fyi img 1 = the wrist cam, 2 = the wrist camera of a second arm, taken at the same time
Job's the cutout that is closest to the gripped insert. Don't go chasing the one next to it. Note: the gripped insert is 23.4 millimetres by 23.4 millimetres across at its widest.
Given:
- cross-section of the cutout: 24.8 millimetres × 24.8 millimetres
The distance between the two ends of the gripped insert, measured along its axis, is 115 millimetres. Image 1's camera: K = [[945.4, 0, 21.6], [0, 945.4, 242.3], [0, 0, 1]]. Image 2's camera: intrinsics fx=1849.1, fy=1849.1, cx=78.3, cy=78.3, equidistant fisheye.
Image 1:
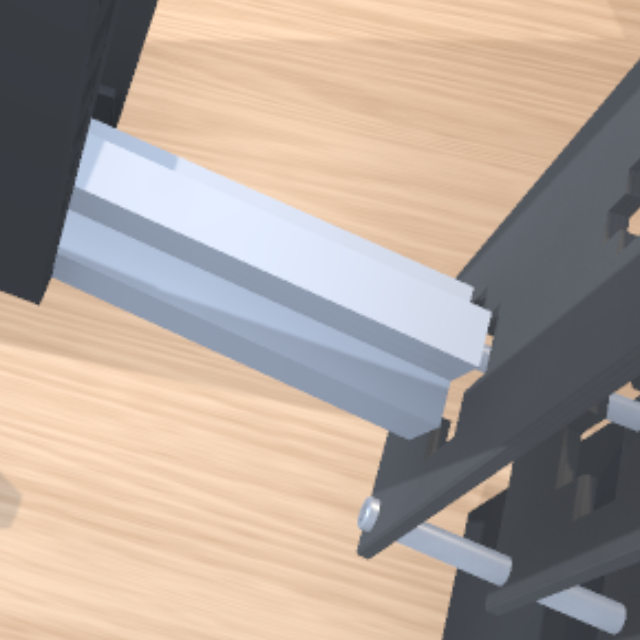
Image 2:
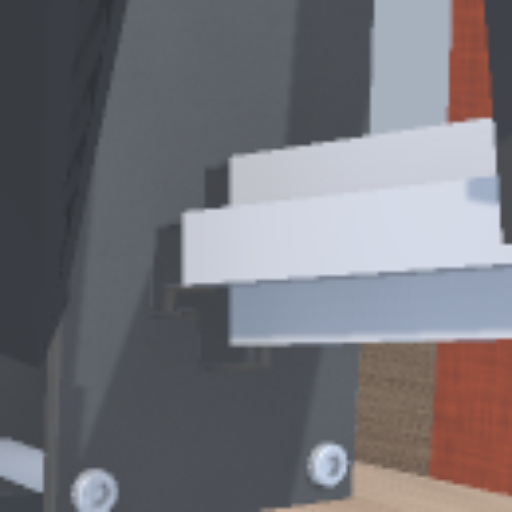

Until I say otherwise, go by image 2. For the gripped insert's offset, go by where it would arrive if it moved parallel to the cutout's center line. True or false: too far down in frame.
False

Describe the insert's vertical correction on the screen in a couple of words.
Move it down

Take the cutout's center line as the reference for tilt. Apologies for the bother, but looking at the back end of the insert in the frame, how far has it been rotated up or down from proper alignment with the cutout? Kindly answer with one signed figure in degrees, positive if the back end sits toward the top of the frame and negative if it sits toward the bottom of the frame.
+9°

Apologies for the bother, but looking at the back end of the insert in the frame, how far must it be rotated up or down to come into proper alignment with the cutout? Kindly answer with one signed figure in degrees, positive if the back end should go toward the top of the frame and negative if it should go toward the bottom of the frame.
-9°

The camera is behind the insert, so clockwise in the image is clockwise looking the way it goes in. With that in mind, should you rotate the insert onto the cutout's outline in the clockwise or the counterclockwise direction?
Rotate it in the counterclockwise direction.

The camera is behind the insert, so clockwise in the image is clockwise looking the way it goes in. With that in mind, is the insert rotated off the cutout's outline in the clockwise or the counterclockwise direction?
It's rotated off in the clockwise direction.

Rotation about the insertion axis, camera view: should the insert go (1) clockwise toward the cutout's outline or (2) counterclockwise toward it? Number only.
2
